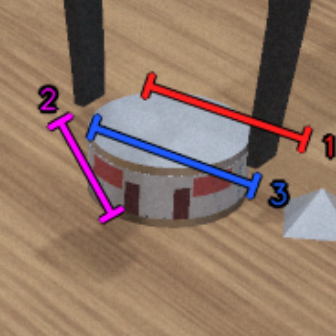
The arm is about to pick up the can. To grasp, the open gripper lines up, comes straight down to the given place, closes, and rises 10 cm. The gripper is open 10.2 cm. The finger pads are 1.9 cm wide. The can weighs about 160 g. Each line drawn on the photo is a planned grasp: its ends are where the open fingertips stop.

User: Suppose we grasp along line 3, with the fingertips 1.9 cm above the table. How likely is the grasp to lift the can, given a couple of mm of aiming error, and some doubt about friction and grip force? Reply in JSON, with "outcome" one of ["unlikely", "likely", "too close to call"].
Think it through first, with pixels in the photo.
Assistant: Open fingertips: (93, 127) and (253, 185)
Way in: clear.
The fingers overlap it by 1.6 cm from their tips.
Width at the pads: 8.4 cm
Once gripped, the pads press on it head-on.
Weight: about 160 g
Center of mass: (168, 157), 0.1 cm horizontally from the middle of where it's gripped
The pads can hold that.
Answer: {"outcome": "likely"}
